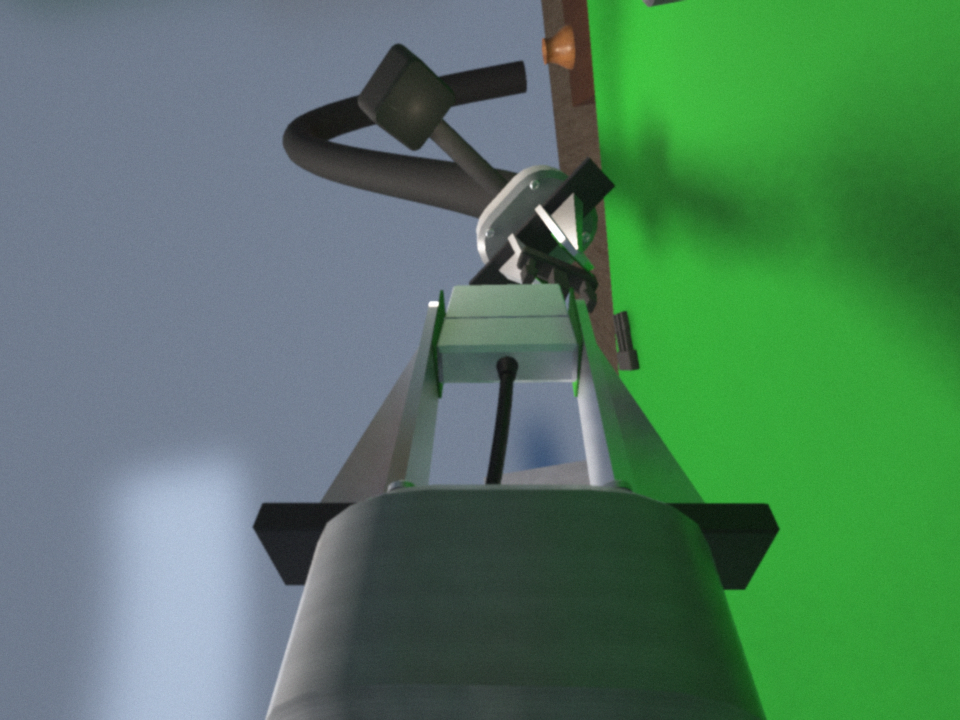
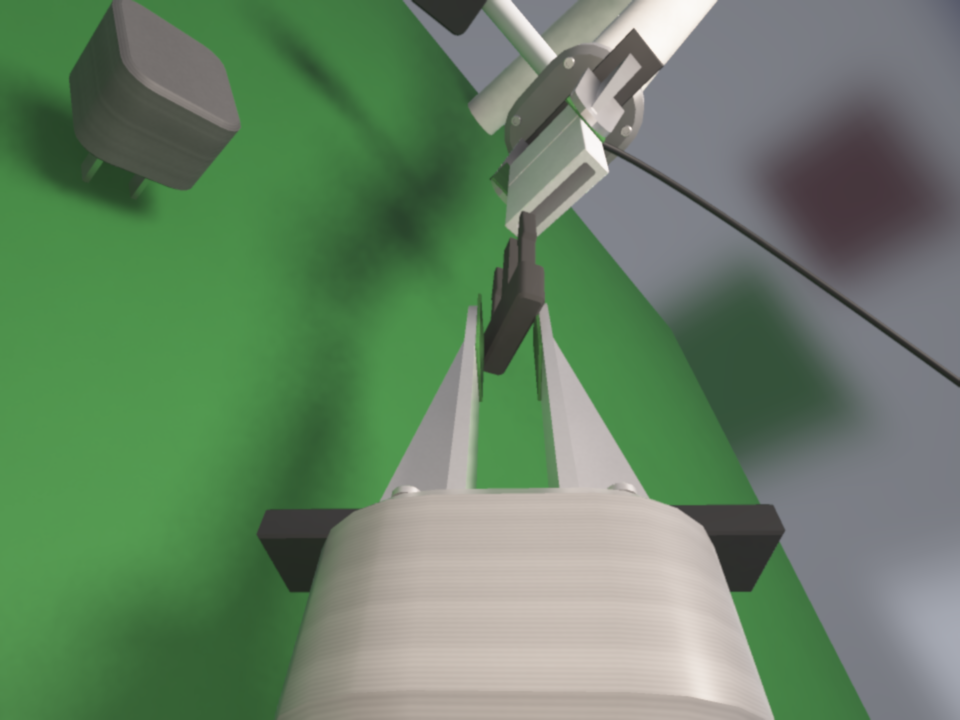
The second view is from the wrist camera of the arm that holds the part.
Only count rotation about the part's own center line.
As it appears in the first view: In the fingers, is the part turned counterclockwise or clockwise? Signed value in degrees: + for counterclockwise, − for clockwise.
+22
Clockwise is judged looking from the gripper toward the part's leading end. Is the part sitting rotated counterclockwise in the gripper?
No
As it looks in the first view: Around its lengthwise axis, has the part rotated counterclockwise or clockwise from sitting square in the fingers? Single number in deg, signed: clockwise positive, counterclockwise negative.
-22
